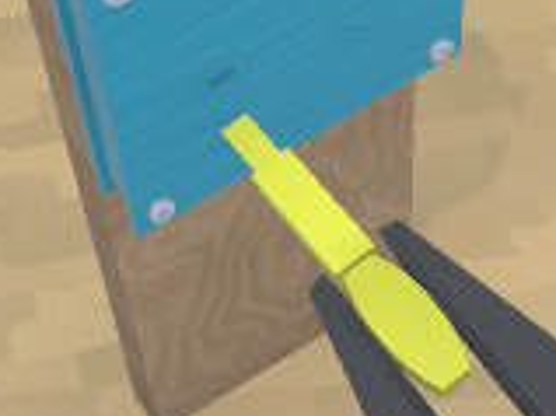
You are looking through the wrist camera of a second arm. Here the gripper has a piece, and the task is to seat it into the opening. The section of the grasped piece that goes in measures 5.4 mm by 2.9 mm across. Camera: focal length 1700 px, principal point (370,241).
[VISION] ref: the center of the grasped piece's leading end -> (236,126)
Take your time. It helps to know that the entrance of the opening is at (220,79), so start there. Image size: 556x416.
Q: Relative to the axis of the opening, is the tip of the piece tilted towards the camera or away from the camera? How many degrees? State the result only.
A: away, 2 degrees

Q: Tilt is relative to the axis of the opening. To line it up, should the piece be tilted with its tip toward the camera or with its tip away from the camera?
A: Tilt it 2° with its tip toward the camera.

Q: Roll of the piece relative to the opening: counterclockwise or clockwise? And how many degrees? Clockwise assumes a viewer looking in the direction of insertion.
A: Hard to tell from this view: somewhere between 29 degrees clockwise and 19 degrees counterclockwise. A closer look or another angle would help.

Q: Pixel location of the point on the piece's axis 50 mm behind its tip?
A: (408,325)

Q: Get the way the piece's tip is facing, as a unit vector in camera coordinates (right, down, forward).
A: [-0.59, -0.66, 0.46]

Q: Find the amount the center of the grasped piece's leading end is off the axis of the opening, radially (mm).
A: 3.4 mm
